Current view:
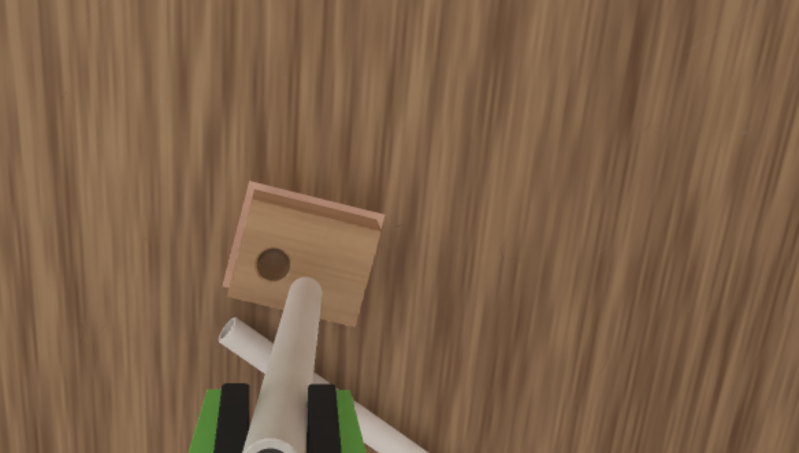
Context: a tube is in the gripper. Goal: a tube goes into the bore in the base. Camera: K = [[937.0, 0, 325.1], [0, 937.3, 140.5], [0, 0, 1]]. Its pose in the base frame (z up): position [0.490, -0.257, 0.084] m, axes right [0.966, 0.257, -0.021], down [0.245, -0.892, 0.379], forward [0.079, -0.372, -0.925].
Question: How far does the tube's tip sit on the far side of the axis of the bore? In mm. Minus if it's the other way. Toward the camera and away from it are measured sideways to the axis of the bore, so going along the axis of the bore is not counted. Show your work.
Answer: Leading end at (305, 293), bore at (273, 265)
Gap along the axis ≈ 9.2 mm
Pushed straight in, it lands at (304, 284)
Its miss has a component of 19.6 px to the far side
Scale that way ≈ 3.05 px/mm
Offset = 19.6 / 3.05 = 6.4 mm
So: 6.4
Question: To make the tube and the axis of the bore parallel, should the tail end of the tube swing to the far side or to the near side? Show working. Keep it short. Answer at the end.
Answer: Leading end at (305, 293)
50 mm back along its center line: (297, 333)
If it were straight, that would be at (309, 354)
The difference has a component of 20.6 px to the near side
At about 3.75 px/mm, that's 20.6 / 3.75 = 5.5 mm
Its tail end leans asin(5.5 / 50) = 6° that way, so its leading end points to the far side
So: Far side
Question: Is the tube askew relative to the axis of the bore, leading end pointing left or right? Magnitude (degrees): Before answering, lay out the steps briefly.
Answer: Leading end at (305, 293)
50 mm back along its center line: (297, 333)
If it were straight, that would be at (309, 354)
The difference has a component of 11.9 px left
At about 3.93 px/mm, that's 11.9 / 3.93 = 3.0 mm
Its tail end leans asin(3.0 / 50) = 3° that way, so its leading end points right
So: 3° right
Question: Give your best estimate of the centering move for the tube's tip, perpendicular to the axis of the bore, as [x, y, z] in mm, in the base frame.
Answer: [-11.3, 3.5, -0.9]
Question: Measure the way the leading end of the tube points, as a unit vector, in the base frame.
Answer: [0.09, -0.33, -0.94]
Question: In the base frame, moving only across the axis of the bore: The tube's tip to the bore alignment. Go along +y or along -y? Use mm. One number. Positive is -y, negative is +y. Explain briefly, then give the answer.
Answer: Move right ≈ -9.9 mm, along [0.97, 0.25, -0.06]
Move to the far side ≈ -6.4 mm, along [0.26, -0.94, 0.24]
y: -9.9 × 0.25 + -6.4 × -0.94 = 3.5 mm
So: -3.5
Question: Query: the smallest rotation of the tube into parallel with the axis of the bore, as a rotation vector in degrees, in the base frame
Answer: [5, 5, -1]
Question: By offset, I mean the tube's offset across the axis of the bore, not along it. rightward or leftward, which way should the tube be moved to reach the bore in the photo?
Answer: leftward
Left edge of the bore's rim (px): (256, 265)
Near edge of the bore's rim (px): (273, 249)
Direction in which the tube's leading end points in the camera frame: [0.02, -0.04, 1.00]
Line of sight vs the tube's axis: 12°
